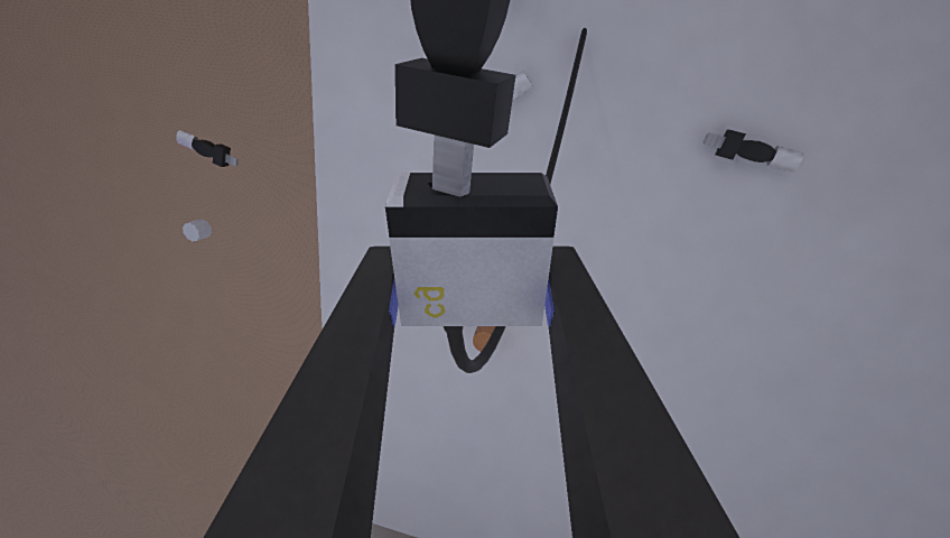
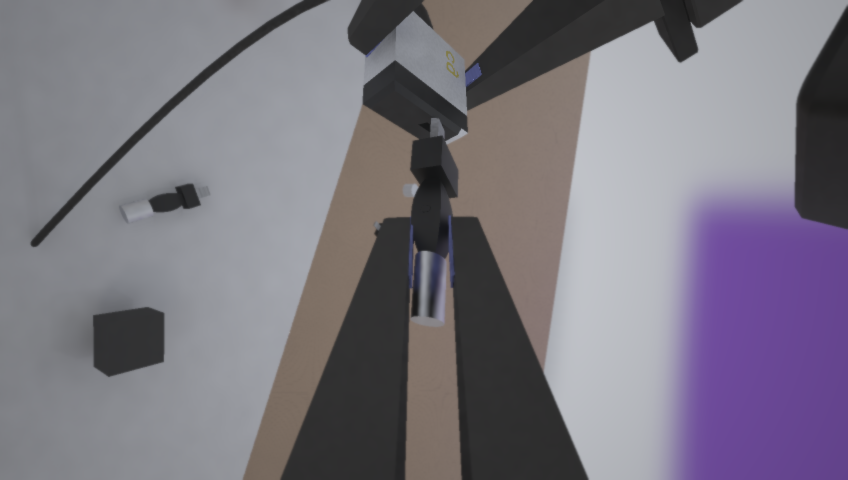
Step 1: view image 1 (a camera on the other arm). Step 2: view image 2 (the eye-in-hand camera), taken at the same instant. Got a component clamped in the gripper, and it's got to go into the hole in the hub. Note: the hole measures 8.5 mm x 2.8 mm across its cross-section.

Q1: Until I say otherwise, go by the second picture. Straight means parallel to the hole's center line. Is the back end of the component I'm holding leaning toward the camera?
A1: Yes.
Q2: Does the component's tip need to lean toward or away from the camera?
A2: It needs to lean toward the camera.
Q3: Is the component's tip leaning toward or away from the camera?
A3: It's leaning away from the camera.
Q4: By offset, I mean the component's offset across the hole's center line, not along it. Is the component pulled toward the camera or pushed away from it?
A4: pulled
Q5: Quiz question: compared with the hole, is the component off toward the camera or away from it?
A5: Toward it
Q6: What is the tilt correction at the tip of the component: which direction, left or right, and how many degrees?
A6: Left, 3.4°
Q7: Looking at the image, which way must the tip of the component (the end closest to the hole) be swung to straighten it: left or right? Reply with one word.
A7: left
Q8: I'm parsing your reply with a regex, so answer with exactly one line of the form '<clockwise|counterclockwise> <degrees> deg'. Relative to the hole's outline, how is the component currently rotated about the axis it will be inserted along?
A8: clockwise 23.7 deg
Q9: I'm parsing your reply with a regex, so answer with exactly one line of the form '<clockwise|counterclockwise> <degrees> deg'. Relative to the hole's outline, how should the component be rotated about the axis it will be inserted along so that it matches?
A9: counterclockwise 23.7 deg
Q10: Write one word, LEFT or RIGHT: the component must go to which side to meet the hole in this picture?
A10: LEFT
